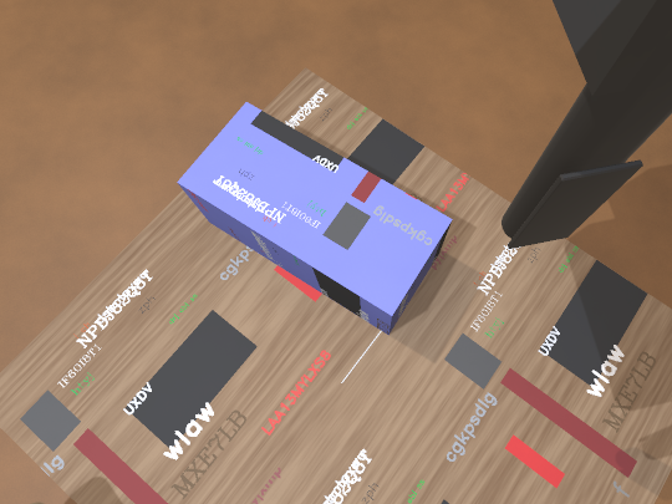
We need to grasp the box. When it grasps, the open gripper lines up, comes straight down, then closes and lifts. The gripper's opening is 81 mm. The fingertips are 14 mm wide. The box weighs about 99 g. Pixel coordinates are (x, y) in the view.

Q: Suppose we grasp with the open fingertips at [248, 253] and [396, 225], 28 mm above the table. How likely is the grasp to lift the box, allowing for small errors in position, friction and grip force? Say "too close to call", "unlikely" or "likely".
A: unlikely
